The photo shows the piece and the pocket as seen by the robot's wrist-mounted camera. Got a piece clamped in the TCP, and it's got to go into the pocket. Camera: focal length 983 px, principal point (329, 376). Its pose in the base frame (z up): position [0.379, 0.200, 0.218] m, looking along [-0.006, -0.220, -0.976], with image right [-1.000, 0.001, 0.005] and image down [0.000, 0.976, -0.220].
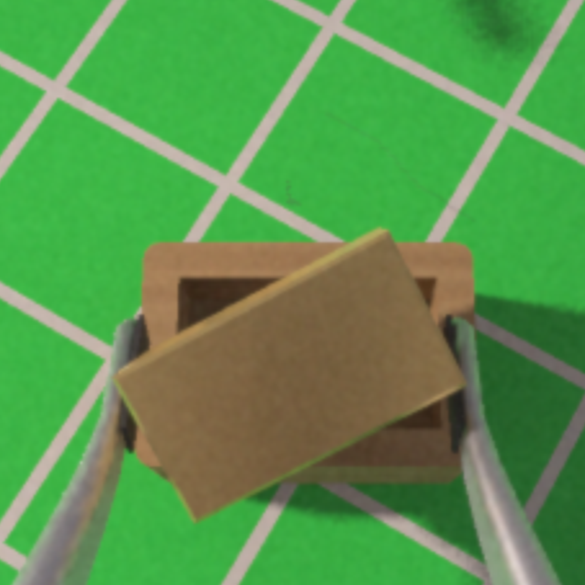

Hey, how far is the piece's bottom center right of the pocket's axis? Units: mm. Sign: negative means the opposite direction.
-2

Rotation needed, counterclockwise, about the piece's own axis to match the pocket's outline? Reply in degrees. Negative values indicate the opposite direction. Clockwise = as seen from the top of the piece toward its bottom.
-28

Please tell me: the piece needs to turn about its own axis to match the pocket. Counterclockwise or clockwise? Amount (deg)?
28° clockwise

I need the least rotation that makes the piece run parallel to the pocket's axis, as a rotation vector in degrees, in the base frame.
[22, 0, 0]

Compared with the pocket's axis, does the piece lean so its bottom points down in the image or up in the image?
up

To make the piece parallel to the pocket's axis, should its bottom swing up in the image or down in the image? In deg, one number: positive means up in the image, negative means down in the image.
-22

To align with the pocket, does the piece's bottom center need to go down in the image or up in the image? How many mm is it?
3 mm up

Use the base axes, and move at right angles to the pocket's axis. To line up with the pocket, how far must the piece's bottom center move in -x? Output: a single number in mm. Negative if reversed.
2

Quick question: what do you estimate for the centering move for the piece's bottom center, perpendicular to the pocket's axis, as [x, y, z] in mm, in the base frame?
[-1.6, -2.9, 0.0]

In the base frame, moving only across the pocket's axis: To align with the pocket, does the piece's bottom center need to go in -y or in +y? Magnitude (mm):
3 mm -y

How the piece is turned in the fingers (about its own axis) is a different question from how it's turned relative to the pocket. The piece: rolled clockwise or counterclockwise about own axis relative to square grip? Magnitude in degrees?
28° counterclockwise
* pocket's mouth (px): (307, 351)
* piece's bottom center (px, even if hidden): (296, 351)
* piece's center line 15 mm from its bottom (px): (293, 365)
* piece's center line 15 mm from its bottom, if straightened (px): (293, 325)
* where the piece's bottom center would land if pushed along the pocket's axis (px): (298, 368)
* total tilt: 22°
